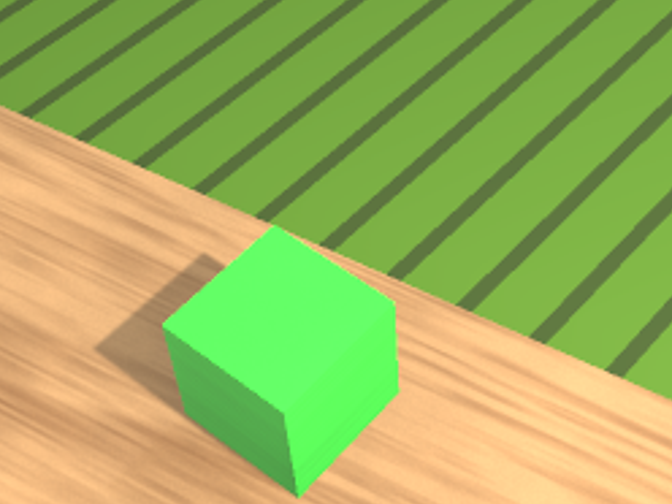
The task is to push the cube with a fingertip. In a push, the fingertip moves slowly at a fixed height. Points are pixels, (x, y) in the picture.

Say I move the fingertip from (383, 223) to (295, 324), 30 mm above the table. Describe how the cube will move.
It slides along with almost no turn.
